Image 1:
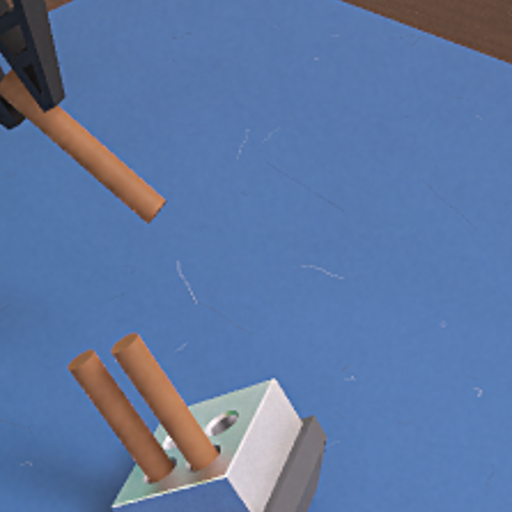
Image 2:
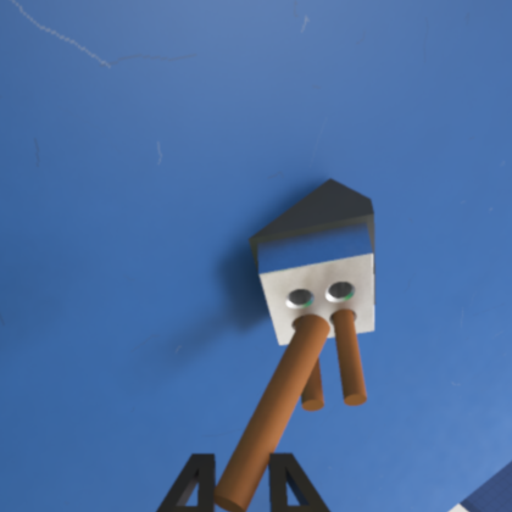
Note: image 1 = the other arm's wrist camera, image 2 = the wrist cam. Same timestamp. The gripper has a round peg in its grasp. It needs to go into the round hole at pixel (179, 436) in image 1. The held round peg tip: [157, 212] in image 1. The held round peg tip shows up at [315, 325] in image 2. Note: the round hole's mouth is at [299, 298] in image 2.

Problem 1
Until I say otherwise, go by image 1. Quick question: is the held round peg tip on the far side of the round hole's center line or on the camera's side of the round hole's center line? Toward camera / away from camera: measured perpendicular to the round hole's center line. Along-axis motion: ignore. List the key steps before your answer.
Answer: Image 1: tip at [157, 212], round hole at [179, 436]
Image 2: tip at [315, 325], round hole at [299, 298]
Let g be the gap along the axis, d the offset away from image 1's camera, and s the offset to the right in image 1
s ≈ 24.7 mm
In image 1 it looks 46.0 mm out along the axis: 0.92 g + 0.4 d - 0.02 s = 46.0
In image 2 it looks 6.1 mm out along the axis: 0.74 g - 0.51 d - 0.44 s = 6.1
Solving: g = 39.9 mm, d = 24.6 mm
=> Far side
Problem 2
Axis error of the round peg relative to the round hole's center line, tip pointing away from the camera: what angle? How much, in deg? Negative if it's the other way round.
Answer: -19
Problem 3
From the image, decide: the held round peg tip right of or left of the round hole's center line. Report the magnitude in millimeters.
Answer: 24.7 mm right
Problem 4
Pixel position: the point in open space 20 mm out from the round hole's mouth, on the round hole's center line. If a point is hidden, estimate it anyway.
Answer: [133, 370]
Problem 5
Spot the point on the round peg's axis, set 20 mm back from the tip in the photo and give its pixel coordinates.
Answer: [91, 155]
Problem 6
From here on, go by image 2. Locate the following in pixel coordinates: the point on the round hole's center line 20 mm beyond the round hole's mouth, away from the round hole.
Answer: [304, 348]
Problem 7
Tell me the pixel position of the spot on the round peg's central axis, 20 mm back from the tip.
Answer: [281, 395]
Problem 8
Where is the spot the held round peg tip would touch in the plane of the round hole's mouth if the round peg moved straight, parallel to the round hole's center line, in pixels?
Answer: [302, 206]
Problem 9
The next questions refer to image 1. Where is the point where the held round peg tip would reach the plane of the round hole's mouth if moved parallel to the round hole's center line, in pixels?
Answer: [241, 347]
